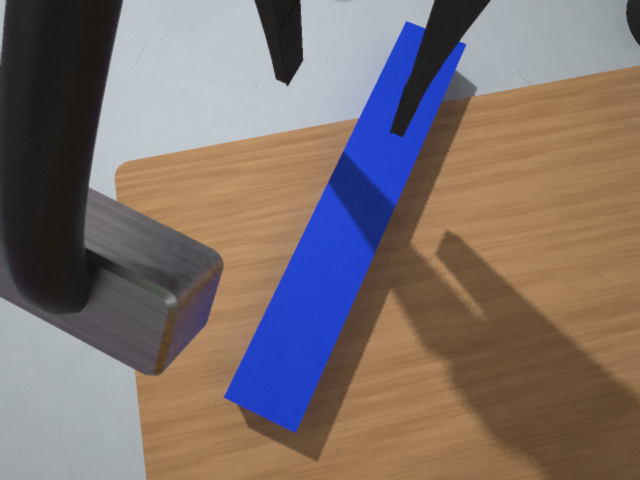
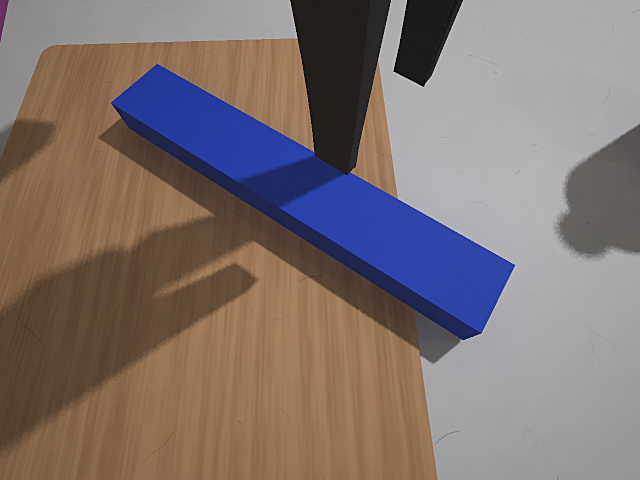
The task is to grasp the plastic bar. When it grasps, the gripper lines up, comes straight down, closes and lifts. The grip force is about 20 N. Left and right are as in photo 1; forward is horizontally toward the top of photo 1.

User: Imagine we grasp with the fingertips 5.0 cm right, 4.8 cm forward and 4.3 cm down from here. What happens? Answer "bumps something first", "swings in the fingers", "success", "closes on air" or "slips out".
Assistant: closes on air
